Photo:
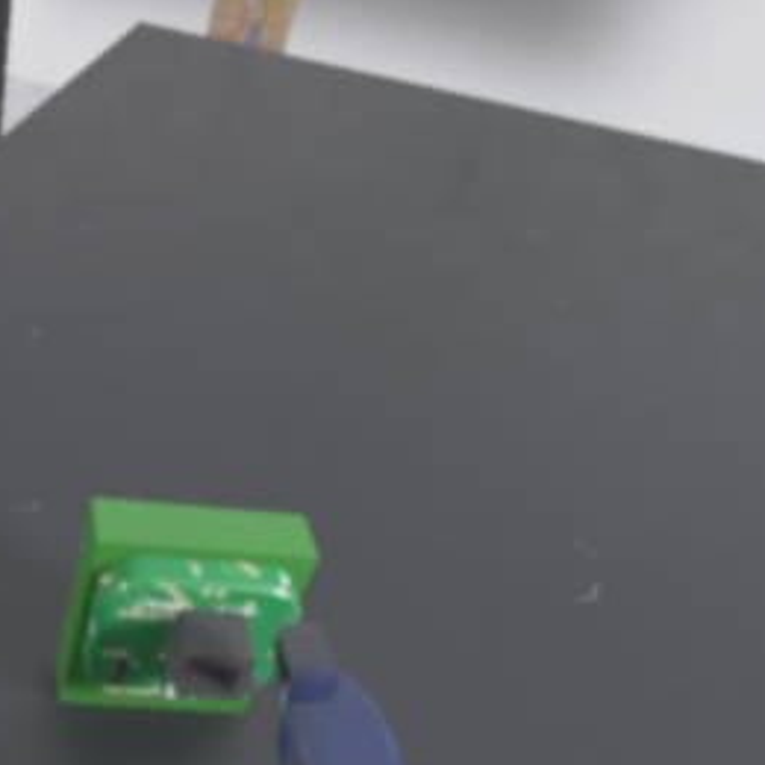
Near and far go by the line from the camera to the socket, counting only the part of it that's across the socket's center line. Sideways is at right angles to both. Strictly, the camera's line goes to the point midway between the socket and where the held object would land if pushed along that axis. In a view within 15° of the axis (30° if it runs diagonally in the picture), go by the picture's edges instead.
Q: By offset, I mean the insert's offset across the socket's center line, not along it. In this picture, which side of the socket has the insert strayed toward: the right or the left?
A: It has strayed toward the right.
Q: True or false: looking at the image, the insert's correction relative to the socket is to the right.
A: False
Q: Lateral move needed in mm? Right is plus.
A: -18.0 mm
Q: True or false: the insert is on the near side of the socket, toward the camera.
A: True
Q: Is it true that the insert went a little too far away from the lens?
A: No
